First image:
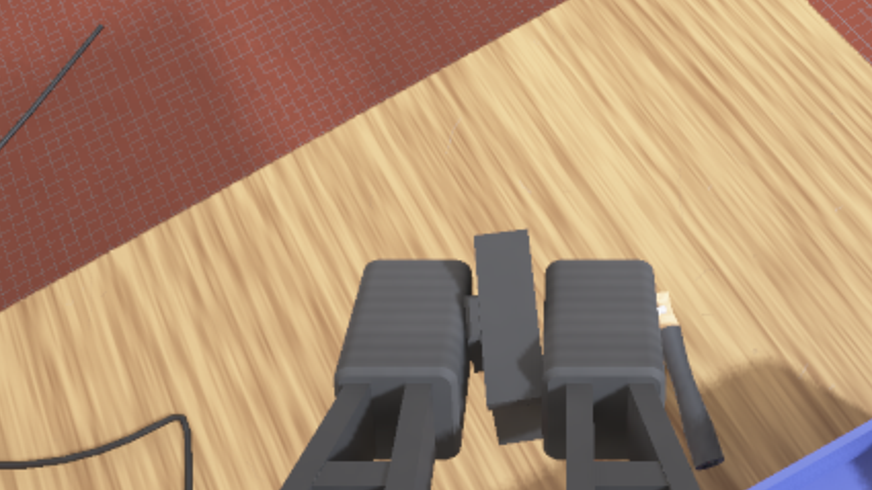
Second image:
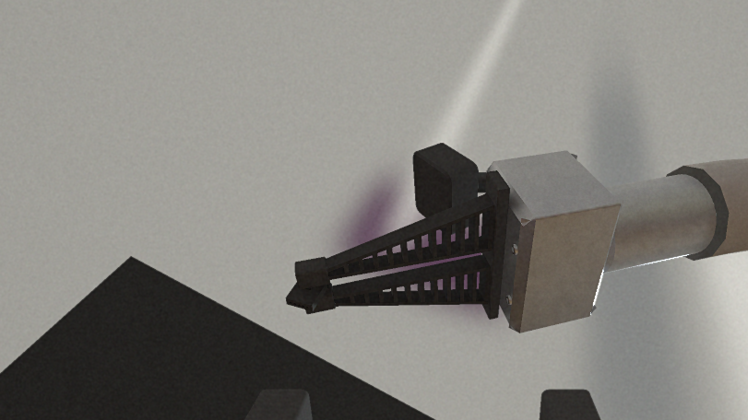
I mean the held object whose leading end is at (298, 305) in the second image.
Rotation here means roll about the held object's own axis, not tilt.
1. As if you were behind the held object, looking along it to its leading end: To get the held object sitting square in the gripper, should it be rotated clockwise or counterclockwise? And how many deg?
7.6° clockwise
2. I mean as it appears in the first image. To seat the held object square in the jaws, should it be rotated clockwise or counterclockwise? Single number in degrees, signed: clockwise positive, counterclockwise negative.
7.6
